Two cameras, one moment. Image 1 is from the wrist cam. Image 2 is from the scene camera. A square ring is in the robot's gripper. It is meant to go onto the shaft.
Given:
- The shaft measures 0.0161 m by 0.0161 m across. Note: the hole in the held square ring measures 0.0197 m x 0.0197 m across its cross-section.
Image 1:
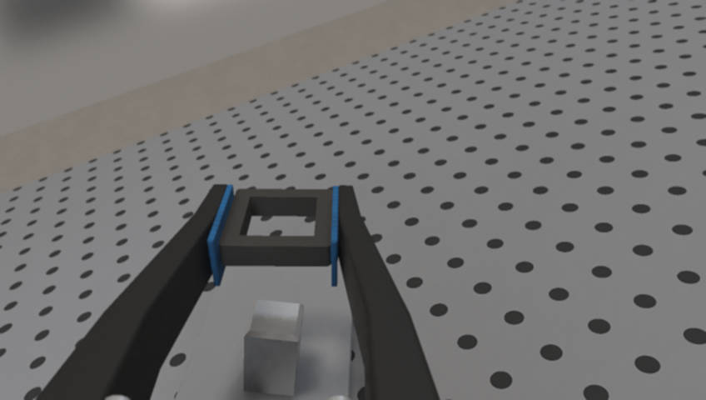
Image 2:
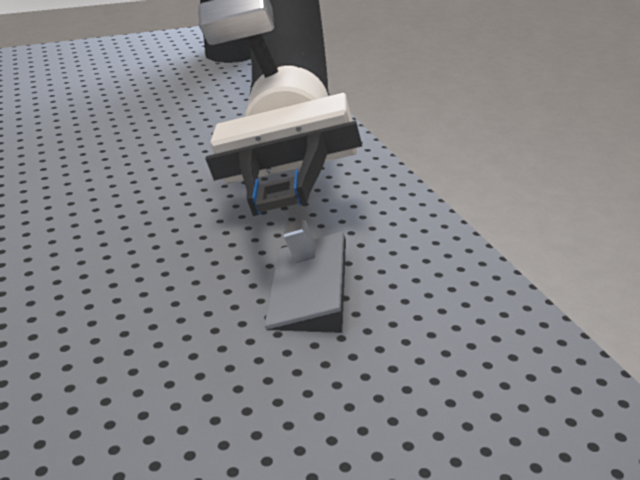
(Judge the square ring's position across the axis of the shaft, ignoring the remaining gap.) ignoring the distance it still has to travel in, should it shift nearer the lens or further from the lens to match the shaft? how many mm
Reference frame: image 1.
nearer the lens, 3.4 mm
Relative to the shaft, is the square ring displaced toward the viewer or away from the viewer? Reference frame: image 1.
Away from the viewer
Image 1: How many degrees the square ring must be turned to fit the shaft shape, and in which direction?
2° clockwise
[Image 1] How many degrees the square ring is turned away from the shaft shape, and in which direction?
2° counterclockwise
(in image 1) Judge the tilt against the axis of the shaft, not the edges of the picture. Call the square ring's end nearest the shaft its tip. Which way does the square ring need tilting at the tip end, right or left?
Left
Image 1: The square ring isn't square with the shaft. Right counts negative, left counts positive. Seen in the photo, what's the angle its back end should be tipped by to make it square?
-5°
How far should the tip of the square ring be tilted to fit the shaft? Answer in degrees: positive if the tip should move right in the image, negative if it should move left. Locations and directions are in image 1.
-5°
